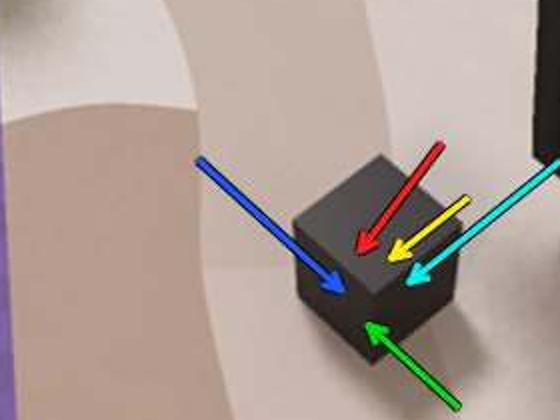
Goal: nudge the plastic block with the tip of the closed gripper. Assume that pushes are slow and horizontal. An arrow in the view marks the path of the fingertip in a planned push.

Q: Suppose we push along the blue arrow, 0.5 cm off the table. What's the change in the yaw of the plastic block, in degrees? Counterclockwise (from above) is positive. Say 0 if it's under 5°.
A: 24
